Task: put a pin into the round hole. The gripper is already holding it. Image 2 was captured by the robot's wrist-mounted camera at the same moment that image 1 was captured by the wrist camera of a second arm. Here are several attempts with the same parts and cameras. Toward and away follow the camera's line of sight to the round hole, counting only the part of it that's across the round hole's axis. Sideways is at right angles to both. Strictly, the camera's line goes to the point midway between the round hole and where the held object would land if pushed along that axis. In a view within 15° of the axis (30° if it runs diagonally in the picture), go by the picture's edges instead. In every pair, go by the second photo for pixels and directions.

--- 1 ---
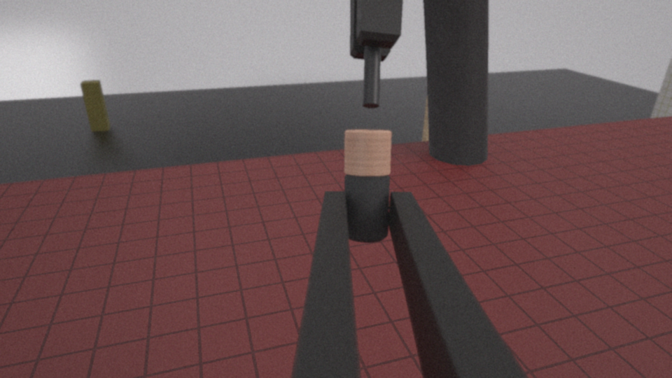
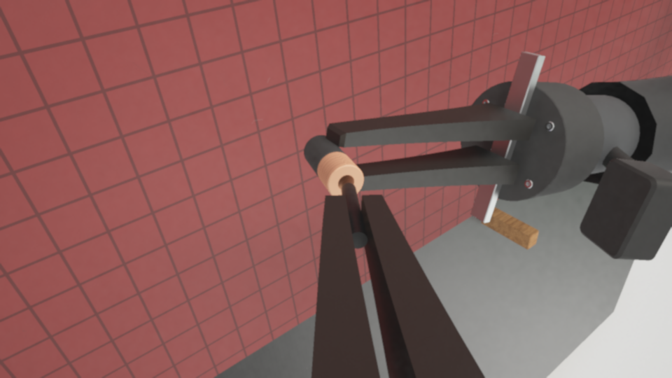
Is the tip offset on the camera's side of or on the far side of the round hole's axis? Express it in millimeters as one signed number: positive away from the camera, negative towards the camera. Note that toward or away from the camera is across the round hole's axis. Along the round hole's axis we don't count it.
-2.2

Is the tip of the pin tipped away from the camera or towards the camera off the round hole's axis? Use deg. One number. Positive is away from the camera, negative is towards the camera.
+14

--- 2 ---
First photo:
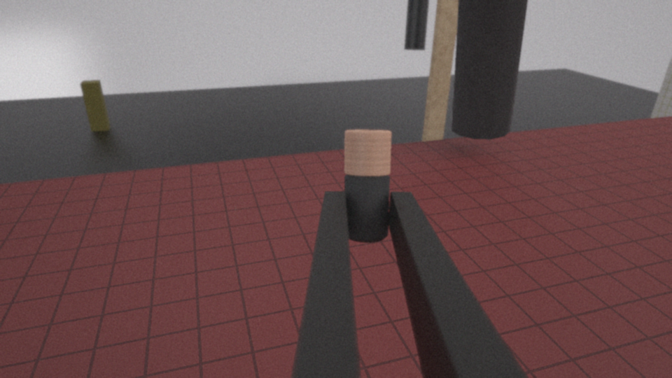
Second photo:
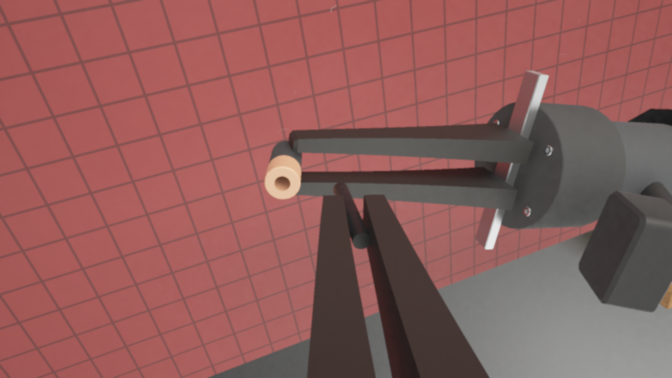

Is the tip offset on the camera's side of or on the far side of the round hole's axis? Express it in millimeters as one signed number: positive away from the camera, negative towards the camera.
-8.0

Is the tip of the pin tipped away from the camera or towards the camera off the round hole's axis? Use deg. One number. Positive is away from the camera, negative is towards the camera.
+1

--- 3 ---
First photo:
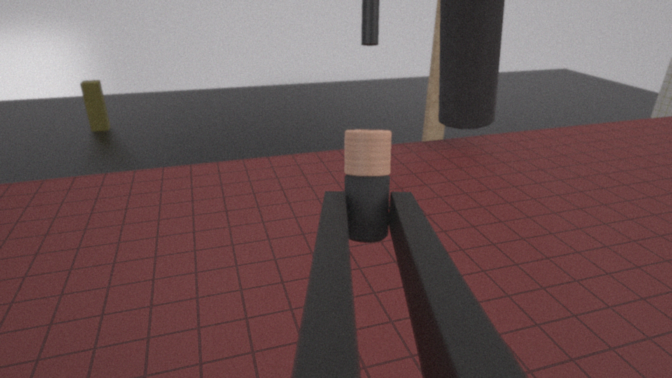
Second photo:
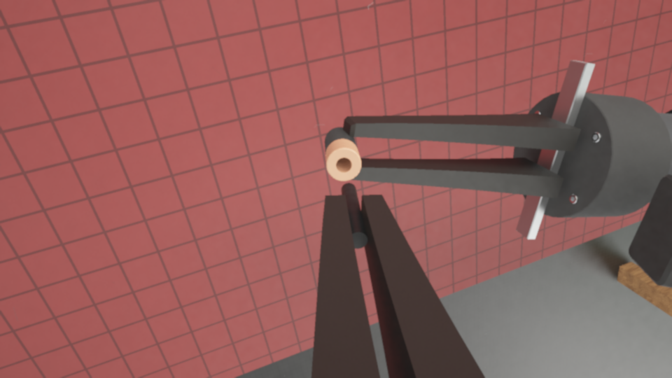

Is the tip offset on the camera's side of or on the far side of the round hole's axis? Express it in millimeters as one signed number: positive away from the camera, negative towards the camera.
0.0

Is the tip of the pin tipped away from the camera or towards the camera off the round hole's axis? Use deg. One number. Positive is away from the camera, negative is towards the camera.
0

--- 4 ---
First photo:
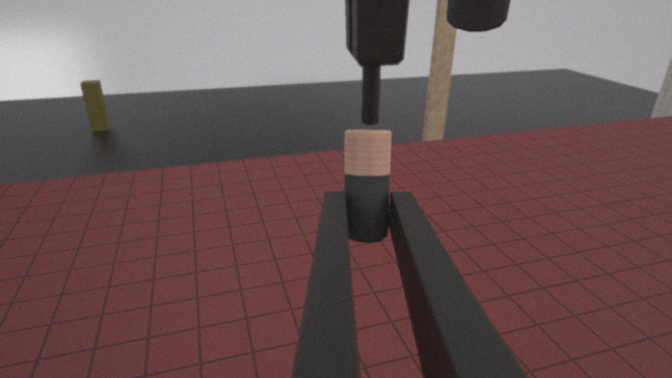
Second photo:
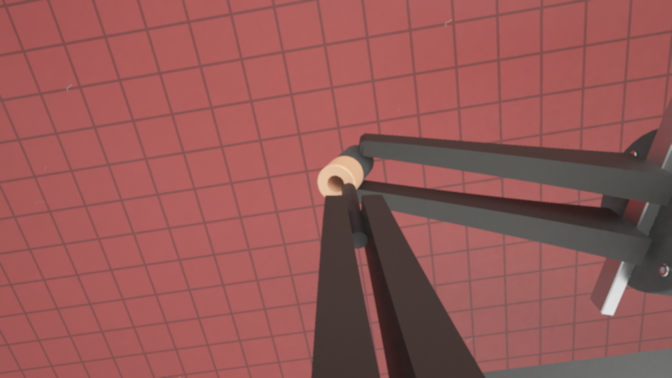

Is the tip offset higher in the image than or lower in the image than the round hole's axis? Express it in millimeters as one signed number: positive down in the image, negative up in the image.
+0.7

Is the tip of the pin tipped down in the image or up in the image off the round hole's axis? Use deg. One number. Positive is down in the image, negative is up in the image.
-4

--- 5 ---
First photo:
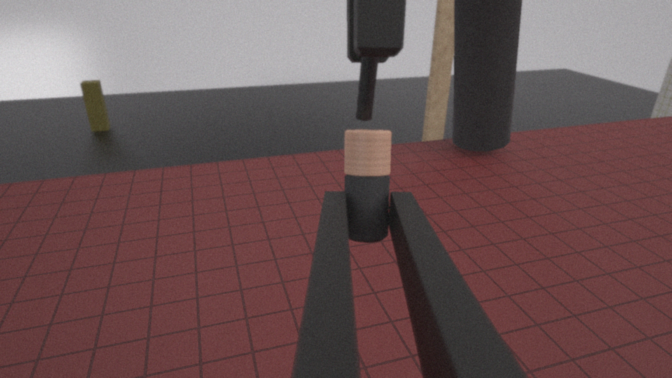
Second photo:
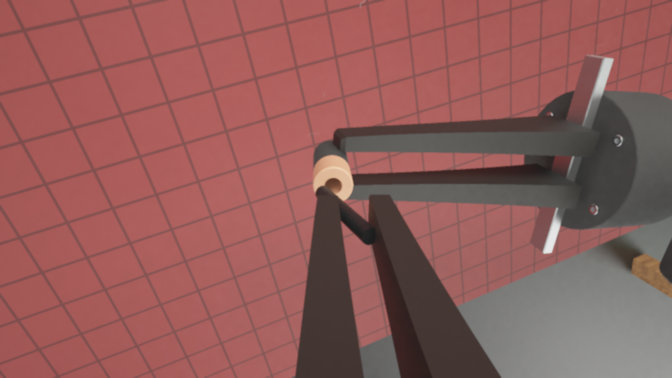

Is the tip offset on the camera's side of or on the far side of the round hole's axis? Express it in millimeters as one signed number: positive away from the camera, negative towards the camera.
+0.6

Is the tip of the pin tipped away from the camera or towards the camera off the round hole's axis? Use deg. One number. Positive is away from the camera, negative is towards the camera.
0
